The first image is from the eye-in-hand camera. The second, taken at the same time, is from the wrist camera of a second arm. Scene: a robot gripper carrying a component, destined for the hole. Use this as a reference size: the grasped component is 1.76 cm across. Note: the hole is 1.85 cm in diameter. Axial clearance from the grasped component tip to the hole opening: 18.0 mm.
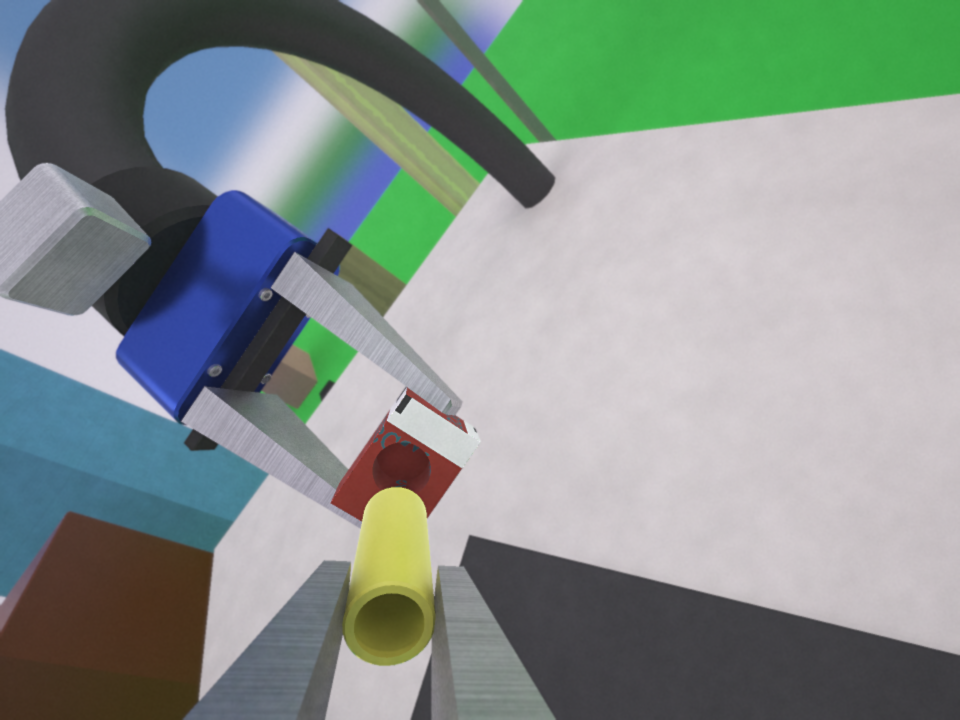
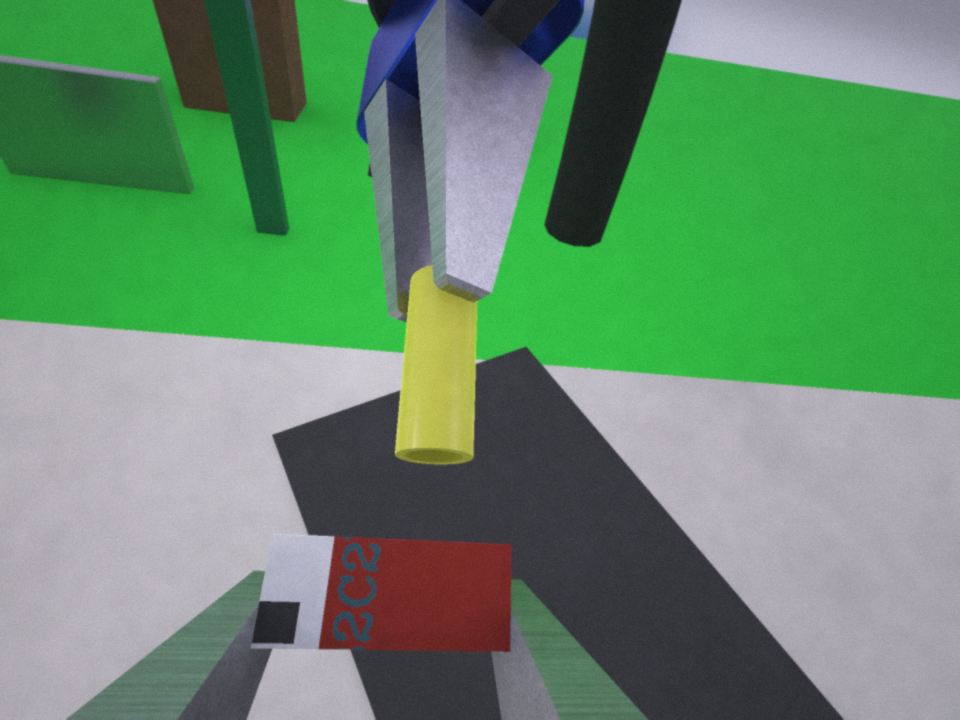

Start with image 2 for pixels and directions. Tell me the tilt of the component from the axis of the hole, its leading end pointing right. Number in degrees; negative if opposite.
1

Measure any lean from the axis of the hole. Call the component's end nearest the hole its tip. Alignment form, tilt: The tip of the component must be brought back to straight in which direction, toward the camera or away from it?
The tip must be brought back 2° away from the camera.

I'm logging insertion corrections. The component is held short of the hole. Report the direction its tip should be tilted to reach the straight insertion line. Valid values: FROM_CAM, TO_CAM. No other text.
FROM_CAM

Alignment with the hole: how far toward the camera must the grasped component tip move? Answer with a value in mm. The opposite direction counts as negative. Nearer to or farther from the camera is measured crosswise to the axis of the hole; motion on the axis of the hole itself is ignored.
3

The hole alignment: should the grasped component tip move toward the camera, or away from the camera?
toward
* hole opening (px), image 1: (401, 470)
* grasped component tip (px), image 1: (395, 517)
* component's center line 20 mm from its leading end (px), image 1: (393, 553)
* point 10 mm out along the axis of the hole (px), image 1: (400, 482)
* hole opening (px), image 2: (396, 540)
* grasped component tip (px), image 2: (434, 456)
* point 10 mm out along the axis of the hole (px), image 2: (401, 490)
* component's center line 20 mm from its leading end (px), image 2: (439, 374)
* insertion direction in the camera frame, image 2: [-0.04, 0.93, -0.37]
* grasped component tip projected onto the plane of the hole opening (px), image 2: (428, 542)
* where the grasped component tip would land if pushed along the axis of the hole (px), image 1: (398, 491)

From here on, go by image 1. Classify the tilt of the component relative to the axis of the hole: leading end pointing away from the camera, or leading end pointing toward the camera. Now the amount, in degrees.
0°
